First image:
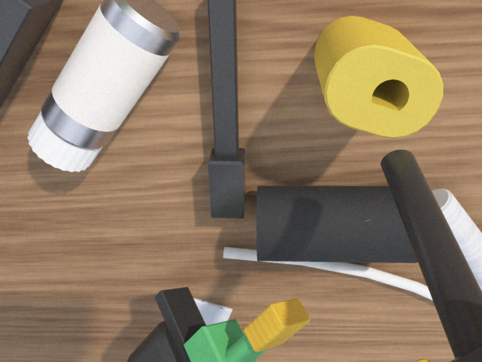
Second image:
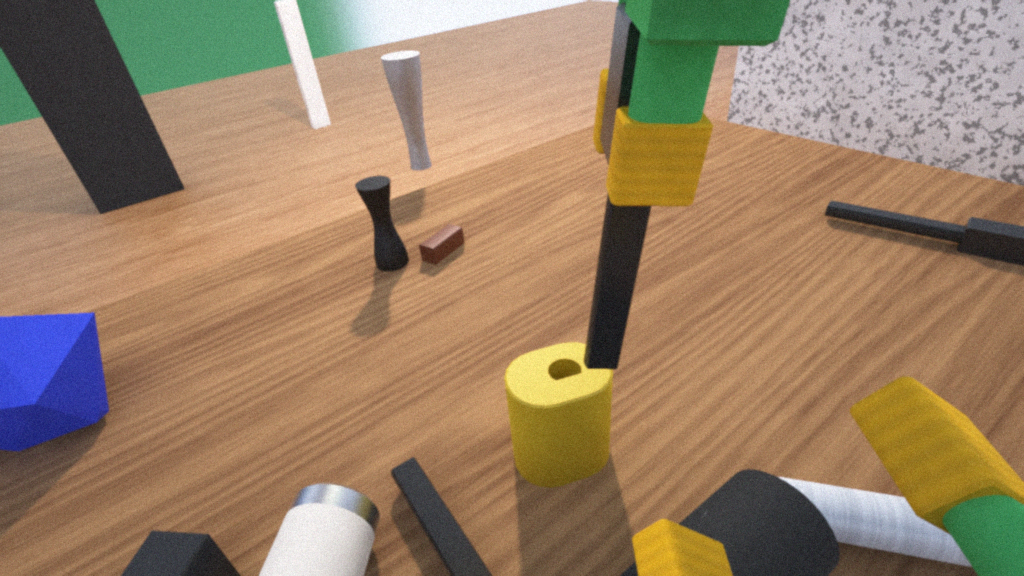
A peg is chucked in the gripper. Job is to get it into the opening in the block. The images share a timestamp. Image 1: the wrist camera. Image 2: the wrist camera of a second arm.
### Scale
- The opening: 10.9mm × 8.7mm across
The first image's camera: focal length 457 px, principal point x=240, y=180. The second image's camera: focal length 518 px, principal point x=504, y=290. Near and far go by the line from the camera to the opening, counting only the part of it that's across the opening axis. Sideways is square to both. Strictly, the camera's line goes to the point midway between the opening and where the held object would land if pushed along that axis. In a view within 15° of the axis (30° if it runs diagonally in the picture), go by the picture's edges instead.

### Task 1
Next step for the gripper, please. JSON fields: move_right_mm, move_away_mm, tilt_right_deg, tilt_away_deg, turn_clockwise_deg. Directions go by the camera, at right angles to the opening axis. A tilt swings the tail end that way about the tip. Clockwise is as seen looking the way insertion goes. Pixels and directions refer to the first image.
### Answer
{"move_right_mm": 7.1, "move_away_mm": -13.4, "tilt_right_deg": 2, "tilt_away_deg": -6, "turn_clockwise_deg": -18}
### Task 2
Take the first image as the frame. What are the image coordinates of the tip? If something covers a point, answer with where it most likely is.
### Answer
x=397, y=164
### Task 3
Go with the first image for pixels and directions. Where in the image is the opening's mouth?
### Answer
x=390, y=97
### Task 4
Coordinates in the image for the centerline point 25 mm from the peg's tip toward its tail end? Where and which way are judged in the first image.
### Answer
x=423, y=222
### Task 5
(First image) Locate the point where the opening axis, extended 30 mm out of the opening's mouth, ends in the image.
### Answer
x=417, y=141
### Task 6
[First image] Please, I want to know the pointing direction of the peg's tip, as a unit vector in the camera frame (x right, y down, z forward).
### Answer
[0.02, -0.60, 0.80]
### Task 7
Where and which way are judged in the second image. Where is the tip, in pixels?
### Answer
x=601, y=361
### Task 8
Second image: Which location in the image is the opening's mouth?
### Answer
x=564, y=370
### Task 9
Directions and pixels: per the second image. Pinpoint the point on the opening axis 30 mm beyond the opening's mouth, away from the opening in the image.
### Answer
x=562, y=295
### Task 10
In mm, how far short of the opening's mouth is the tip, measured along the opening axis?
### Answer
13.9 mm
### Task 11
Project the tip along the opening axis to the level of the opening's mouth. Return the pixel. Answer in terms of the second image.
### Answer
x=600, y=395
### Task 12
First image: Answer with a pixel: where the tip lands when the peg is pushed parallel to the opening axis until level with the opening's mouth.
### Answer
x=387, y=142
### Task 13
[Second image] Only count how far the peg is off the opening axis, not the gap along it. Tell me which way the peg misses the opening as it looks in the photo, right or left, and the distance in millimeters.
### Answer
Right, 10.9 millimeters
